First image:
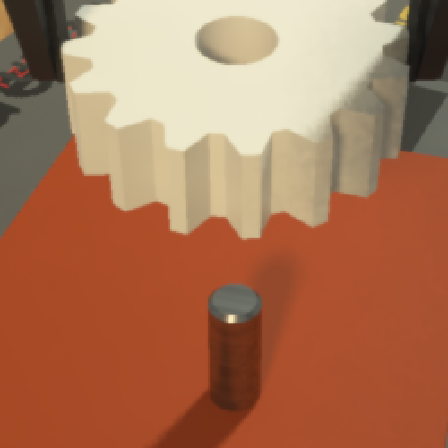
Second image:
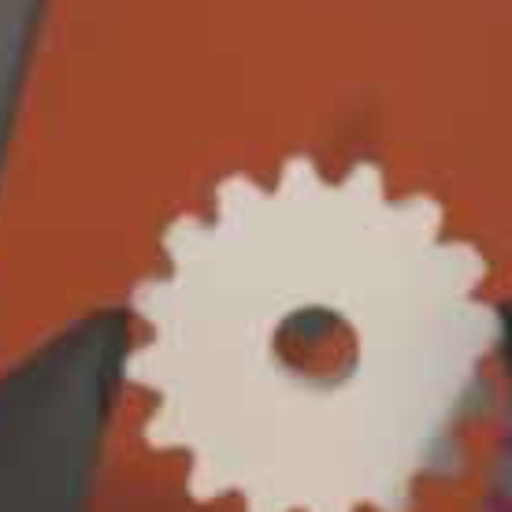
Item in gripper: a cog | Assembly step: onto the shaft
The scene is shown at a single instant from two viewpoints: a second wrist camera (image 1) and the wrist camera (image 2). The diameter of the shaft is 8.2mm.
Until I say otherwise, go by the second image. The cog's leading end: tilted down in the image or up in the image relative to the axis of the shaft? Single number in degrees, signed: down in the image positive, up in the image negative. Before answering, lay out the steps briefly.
Leading end at (314, 332)
10 mm back along its center line: (314, 346)
If it were straight, that would be at (315, 338)
The difference has a component of 8.3 px down in the image
At about 8.59 px/mm, that's 8.3 / 8.59 = 1.0 mm
Its rear end leans asin(1.0 / 10) = 6° that way, so its leading end points up in the image
Answer: -6

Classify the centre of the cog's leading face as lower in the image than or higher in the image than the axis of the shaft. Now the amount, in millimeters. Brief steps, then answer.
Leading end at (314, 332), shaft at (312, 315)
Gap along the axis ≈ 32.9 mm
Pushed straight on, it lands at (314, 319)
Its miss has a component of 3.4 px down in the image
Scale that way ≈ 6.94 px/mm
Offset = 3.4 / 6.94 = 0.5 mm
Answer: lower, 0.5 mm

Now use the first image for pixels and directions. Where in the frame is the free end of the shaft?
(234, 299)

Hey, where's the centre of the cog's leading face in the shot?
(236, 119)

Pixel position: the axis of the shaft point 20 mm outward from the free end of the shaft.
(234, 193)

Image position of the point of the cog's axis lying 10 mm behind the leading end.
(236, 59)

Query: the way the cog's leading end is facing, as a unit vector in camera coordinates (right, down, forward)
[0.00, 0.80, 0.60]

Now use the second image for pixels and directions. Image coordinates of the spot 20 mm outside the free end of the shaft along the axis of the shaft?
(312, 323)

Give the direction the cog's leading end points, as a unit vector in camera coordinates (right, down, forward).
[0.00, -0.03, 1.00]

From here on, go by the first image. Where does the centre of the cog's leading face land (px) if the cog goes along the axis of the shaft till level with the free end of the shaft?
(236, 301)

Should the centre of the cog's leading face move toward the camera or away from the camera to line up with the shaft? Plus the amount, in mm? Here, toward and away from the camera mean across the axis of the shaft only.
away, 0.5 mm
